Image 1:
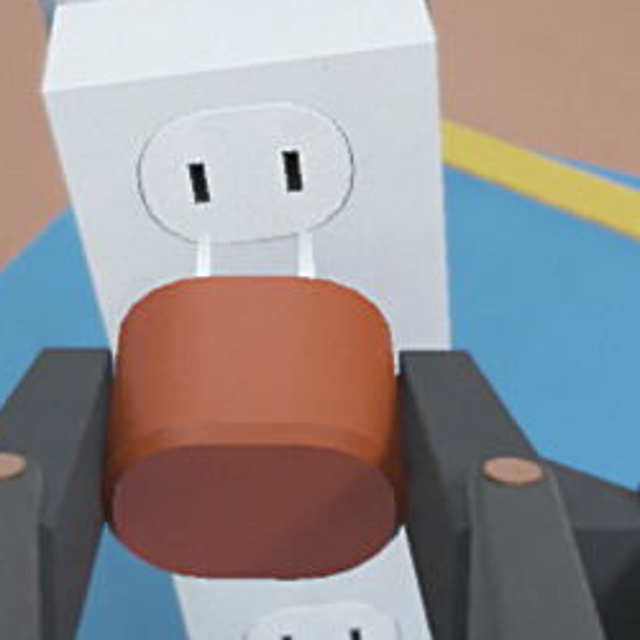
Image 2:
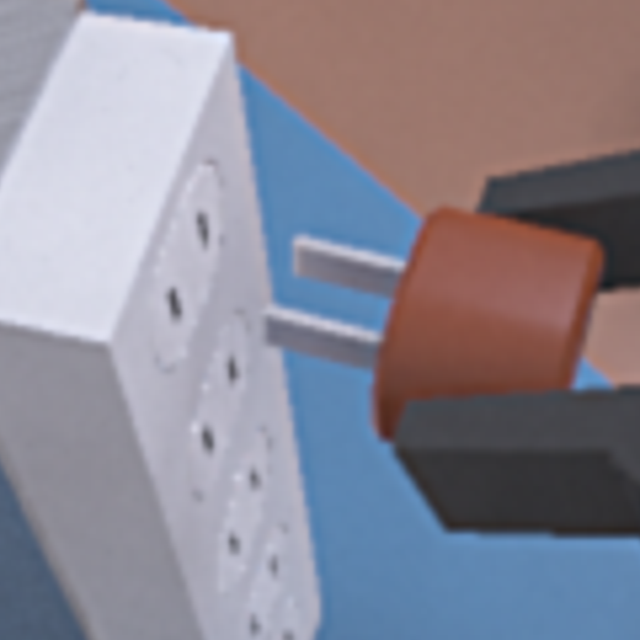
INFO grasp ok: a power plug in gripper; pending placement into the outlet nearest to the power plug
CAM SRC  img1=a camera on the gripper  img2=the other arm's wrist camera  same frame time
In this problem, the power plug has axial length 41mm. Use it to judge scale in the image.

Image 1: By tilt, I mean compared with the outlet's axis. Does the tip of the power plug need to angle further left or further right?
Further left
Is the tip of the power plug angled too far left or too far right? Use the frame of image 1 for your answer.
Too far right
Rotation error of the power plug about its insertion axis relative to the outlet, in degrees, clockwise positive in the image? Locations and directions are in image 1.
+7
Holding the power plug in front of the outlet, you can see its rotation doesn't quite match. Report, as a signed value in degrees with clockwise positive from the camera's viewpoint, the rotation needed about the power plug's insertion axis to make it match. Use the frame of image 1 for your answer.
-7 degrees
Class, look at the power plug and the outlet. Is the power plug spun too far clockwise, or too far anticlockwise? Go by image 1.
clockwise
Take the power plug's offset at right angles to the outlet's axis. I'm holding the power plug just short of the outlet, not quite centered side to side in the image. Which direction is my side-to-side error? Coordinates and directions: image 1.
Rightward.
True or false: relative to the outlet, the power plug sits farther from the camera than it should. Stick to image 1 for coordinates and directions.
True
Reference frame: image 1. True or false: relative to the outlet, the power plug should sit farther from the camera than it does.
False
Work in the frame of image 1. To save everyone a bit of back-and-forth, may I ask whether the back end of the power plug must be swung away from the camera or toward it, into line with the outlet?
Toward
